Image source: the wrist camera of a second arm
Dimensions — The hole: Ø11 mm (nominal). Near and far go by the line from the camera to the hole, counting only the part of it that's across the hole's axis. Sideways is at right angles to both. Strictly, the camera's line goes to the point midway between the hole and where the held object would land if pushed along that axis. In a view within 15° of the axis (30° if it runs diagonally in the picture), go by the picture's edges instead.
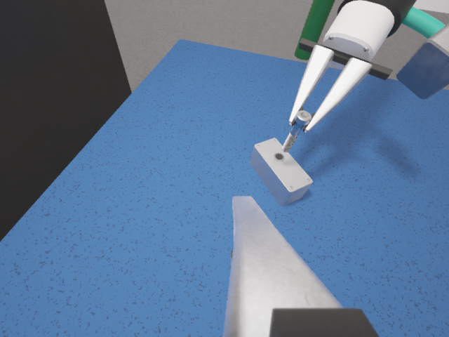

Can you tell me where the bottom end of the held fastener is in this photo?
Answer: (285, 149)

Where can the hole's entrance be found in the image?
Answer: (279, 156)

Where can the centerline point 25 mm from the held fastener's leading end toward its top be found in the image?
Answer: (292, 136)

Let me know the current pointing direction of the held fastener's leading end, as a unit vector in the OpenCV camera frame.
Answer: [-0.09, 0.55, 0.83]

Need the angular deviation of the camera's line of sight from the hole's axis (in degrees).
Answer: 44°

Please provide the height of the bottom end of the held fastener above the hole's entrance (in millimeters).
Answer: 28.6 mm

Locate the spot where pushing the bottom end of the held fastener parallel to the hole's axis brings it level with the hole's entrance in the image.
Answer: (278, 163)

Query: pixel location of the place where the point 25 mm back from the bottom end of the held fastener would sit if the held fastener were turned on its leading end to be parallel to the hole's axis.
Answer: (291, 135)

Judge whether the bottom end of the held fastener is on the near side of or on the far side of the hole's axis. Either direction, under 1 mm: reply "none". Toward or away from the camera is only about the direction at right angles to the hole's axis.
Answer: Near side

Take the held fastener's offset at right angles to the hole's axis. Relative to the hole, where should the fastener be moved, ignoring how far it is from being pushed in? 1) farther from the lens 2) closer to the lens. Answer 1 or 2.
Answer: 1
